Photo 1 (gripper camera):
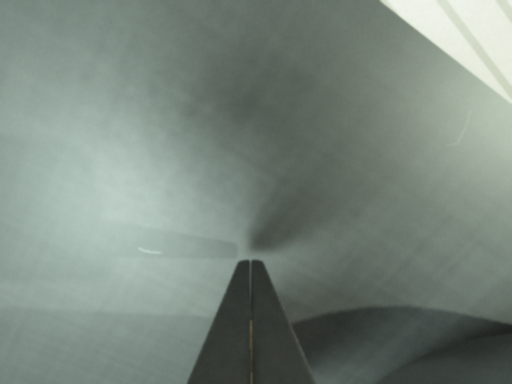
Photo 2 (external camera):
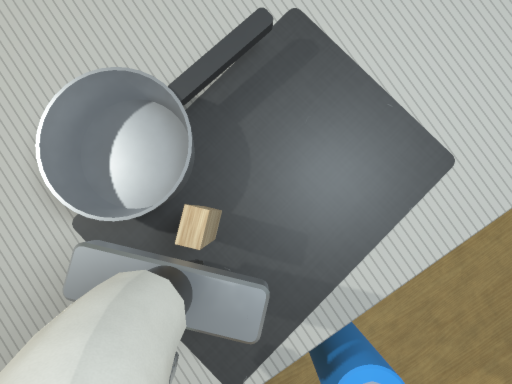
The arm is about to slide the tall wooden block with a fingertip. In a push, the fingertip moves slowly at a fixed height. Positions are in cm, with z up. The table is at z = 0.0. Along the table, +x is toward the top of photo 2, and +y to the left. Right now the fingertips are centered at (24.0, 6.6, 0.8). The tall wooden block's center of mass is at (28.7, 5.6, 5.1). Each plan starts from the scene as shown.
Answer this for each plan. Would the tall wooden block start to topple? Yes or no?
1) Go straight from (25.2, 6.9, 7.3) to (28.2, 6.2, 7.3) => Yes
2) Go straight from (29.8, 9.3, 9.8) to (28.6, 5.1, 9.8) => Yes
